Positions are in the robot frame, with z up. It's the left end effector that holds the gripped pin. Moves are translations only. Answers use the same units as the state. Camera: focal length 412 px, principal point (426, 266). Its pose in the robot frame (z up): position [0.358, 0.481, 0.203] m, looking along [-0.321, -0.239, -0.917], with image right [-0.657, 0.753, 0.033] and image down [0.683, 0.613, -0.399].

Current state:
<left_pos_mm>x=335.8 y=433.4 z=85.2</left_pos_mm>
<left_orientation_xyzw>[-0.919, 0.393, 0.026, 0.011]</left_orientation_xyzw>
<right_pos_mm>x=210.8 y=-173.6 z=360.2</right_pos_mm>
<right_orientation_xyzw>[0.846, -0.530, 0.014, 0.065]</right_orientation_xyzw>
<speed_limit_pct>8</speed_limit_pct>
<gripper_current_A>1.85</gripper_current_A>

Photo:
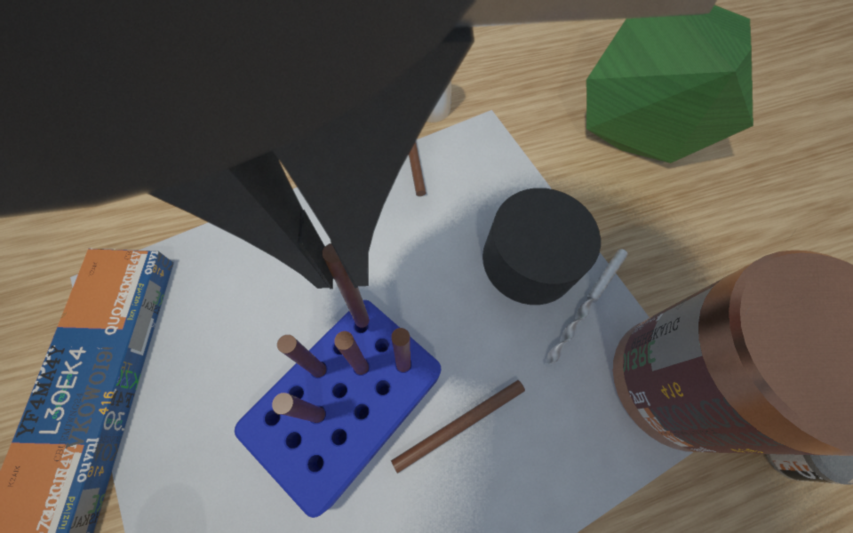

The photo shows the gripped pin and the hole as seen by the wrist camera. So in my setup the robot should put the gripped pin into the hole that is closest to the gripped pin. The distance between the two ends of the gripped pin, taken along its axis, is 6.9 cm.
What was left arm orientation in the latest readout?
[-0.919, 0.393, 0.026, 0.011]
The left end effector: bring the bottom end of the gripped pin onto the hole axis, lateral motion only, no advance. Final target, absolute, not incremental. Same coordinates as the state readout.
x=336.5 y=431.5 z=85.2
